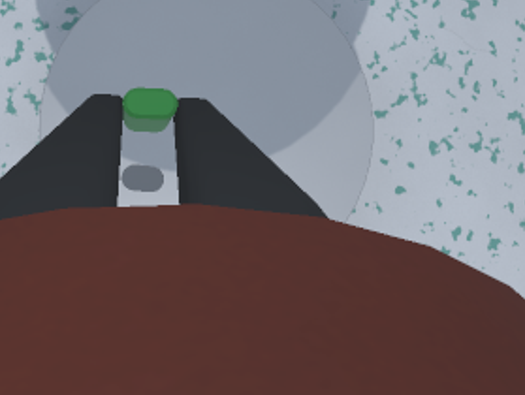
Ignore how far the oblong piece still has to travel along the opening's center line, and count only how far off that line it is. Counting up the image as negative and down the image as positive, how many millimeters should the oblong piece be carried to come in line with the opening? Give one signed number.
+13.7 mm
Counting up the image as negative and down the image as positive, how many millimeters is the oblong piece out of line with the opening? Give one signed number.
-13.7 mm
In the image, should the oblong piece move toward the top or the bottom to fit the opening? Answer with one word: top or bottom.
bottom
